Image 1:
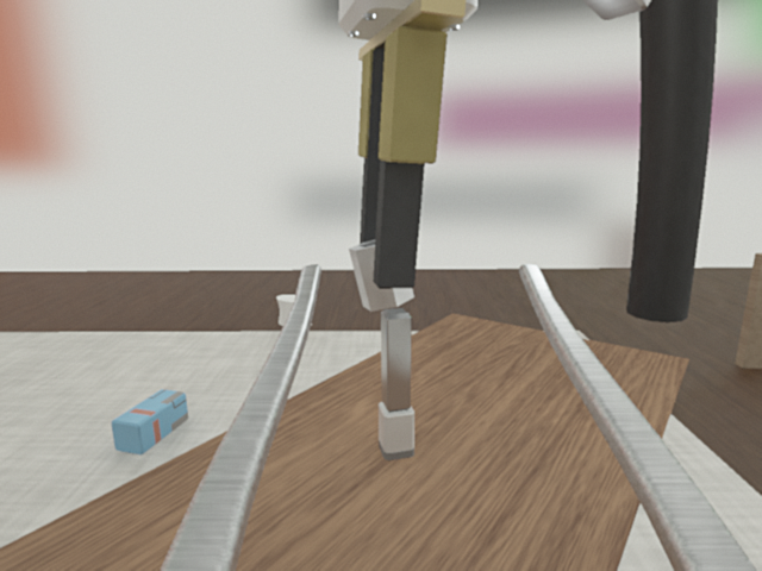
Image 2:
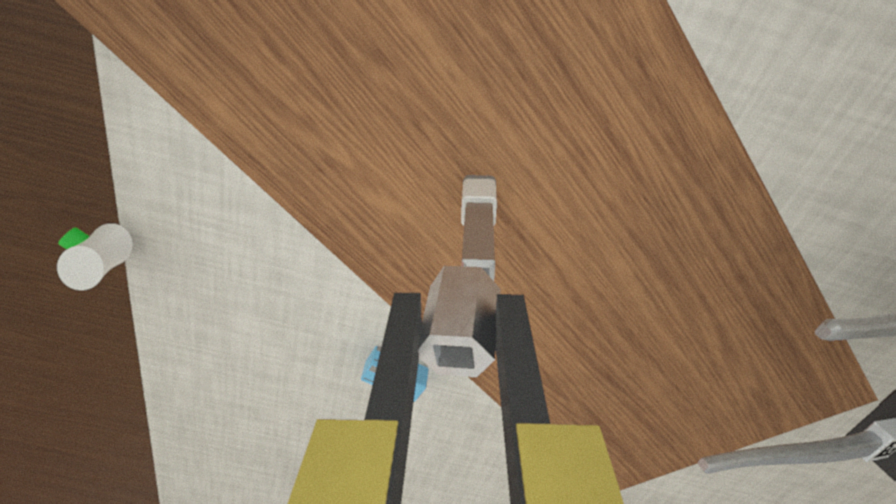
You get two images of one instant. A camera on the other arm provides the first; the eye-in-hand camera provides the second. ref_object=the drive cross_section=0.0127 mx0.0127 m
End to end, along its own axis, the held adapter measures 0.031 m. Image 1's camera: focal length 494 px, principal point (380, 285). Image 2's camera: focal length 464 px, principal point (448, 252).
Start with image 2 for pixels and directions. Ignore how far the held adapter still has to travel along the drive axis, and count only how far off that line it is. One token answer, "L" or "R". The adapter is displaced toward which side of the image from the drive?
L

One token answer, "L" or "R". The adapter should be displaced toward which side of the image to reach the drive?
R

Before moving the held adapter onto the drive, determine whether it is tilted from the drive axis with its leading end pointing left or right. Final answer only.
Right

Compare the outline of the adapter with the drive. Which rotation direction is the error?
Counterclockwise

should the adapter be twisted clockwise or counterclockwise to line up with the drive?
clockwise

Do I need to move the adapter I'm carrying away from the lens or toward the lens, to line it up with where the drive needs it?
I need to move it toward the lens.

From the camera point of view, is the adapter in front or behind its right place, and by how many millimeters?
Behind, 3 mm

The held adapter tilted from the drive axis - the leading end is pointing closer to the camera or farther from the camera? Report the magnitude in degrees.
Closer, 12°

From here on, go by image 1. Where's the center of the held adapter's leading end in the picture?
(388, 302)

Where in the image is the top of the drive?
(395, 311)

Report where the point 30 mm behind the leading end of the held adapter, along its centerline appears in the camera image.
(374, 244)

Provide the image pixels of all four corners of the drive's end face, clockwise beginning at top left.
(383, 309), (403, 307), (409, 313), (388, 315)

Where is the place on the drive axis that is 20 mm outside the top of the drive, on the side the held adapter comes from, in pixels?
(395, 271)

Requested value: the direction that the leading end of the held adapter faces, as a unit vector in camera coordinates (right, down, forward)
[0.23, 0.95, 0.21]

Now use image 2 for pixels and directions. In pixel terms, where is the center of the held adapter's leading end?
(465, 287)

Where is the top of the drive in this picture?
(477, 276)

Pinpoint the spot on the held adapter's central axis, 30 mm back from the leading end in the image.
(454, 355)

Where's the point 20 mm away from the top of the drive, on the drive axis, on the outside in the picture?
(477, 310)

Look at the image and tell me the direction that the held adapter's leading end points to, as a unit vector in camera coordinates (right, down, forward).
[0.14, -0.70, 0.70]

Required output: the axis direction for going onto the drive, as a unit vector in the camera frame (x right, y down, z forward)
[0.06, -0.53, 0.84]

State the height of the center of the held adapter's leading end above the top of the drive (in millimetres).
3 mm

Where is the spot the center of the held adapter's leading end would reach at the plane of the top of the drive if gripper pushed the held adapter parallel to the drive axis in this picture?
(465, 281)

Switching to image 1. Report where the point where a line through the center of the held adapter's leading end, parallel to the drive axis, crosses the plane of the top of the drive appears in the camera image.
(388, 308)

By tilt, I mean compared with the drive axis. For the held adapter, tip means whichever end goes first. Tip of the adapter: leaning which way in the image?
Right

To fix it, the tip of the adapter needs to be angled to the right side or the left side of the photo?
It needs to be angled to the left side.
